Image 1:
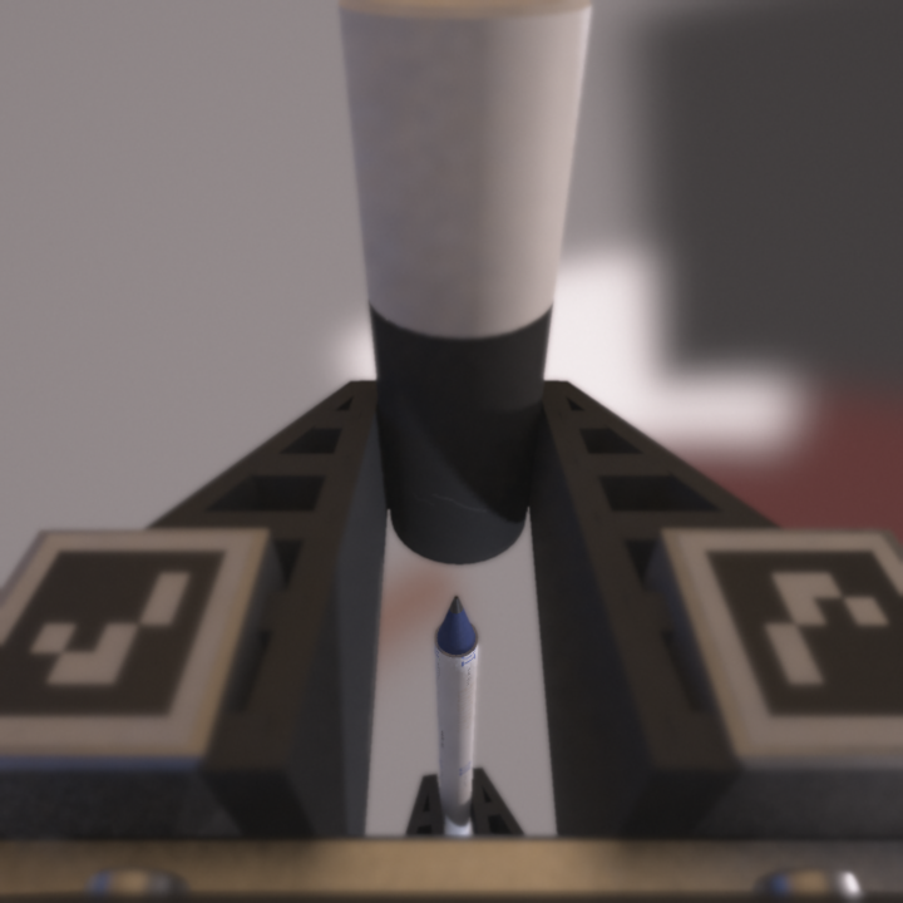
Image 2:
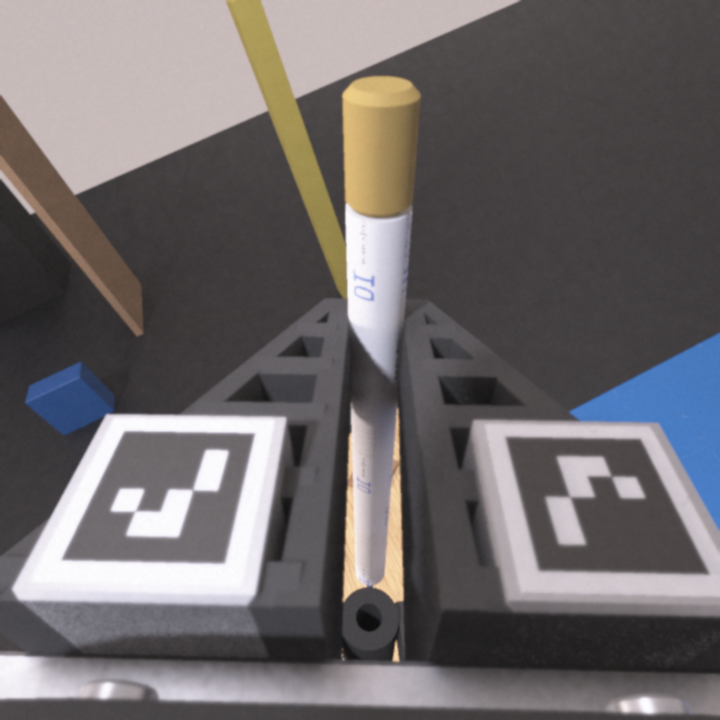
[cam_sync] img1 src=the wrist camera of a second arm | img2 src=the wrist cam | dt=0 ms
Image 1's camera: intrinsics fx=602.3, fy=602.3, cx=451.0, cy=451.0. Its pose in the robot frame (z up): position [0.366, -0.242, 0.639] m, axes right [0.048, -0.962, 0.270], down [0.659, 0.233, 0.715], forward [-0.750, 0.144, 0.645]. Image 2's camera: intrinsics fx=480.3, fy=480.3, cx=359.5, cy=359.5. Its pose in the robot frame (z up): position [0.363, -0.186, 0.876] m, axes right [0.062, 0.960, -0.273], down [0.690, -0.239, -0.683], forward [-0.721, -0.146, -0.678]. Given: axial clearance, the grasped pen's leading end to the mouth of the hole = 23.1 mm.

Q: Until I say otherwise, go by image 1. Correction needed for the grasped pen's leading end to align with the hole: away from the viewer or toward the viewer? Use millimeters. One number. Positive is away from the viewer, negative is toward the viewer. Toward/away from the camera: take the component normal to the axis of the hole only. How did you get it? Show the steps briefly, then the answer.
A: Image 1: leading end at (456, 596), hole at (458, 510)
Image 2: leading end at (369, 587), hole at (369, 617)
Let g be the gap along the axis, d the offset away from image 1's camera, and s the offset to the right in image 1
s ≈ -0.2 mm
In image 1 it looks 15.1 mm out along the axis: 0.68 g - 0.74 d = 15.1
In image 2 it looks 8.1 mm out along the axis: 0.32 g + 0.93 d - 0.16 s = 8.1
Solving: g = 23.0 mm, d = 0.8 mm
=> -0.8
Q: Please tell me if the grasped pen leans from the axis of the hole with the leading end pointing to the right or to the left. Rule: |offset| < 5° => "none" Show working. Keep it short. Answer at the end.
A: Leading end at (456, 596)
50 mm back along its center line: (455, 726)
If it were straight, that would be at (455, 723)
The difference has a component of 0.7 px to the right
At about 4.35 px/mm, that's 0.7 / 4.35 = 0.2 mm
Its tail end leans asin(0.2 / 50) = 0° that way
=> none
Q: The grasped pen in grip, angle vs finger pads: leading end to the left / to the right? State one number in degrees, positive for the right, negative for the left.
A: 0
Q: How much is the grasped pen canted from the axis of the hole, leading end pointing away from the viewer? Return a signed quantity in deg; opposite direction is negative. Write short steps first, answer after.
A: Leading end at (456, 596)
50 mm back along its center line: (455, 726)
If it were straight, that would be at (455, 723)
The difference has a component of 3.4 px toward the viewer
At about 4.37 px/mm, that's 3.4 / 4.37 = 0.8 mm
Its tail end leans asin(0.8 / 50) = 1° that way, so its leading end points away from the viewer
=> 1
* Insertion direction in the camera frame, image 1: [0.00, -0.74, -0.67]
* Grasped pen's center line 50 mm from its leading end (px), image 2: (371, 506)
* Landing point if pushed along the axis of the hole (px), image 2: (369, 615)
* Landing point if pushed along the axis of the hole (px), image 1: (457, 506)
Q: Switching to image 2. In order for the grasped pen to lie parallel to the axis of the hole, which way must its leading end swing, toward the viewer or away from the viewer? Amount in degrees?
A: Toward, 1°
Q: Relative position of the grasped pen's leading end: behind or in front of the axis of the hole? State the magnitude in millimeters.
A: Behind, 0.7 mm
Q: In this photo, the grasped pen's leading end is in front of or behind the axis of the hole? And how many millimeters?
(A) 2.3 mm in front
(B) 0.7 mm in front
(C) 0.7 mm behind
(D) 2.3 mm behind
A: C
